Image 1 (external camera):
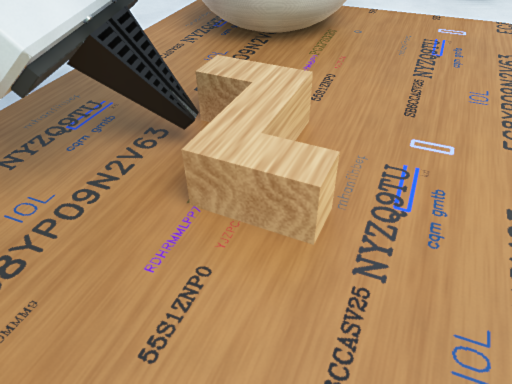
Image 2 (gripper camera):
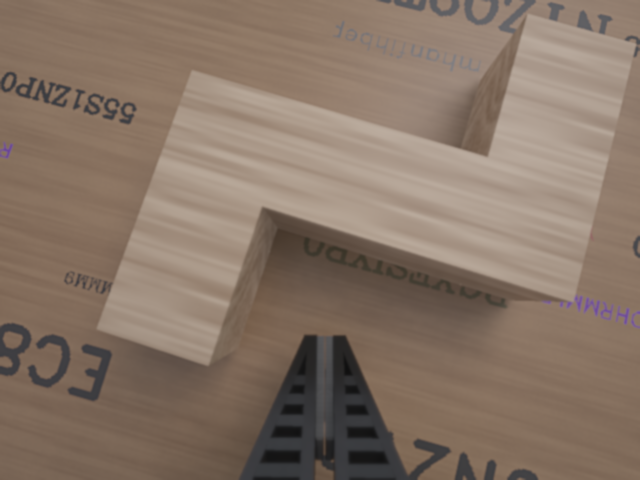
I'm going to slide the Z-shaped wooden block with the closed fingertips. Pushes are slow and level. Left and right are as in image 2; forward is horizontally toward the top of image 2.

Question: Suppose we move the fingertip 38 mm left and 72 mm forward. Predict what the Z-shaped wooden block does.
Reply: It slides, and turns clockwise by about 35° (seen from above).

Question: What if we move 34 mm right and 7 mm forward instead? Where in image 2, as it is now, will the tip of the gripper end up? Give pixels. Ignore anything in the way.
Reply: (447, 318)

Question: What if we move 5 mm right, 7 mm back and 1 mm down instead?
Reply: (343, 372)

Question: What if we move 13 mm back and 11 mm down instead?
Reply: (325, 386)

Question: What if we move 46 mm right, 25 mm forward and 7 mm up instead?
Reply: (499, 253)
